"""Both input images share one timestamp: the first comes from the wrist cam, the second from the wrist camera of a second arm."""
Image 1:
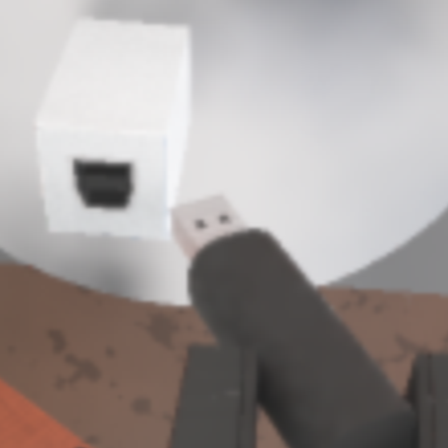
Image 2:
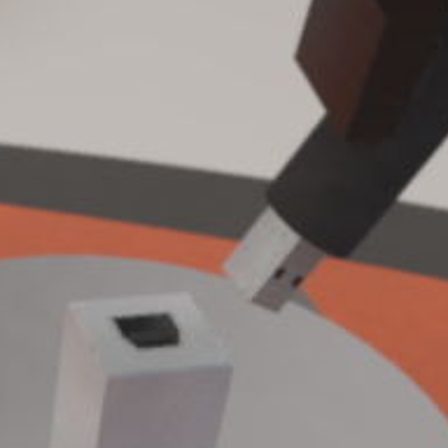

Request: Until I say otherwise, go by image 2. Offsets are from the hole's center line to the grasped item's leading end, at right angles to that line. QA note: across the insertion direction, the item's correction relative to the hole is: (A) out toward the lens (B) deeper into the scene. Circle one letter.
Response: A
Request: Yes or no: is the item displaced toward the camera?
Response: No
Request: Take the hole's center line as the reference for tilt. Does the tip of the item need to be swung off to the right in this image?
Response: Yes.
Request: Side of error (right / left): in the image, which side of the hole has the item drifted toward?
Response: Right
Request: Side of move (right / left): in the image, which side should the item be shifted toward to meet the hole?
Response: Left
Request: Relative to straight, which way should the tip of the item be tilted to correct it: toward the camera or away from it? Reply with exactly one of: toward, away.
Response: away
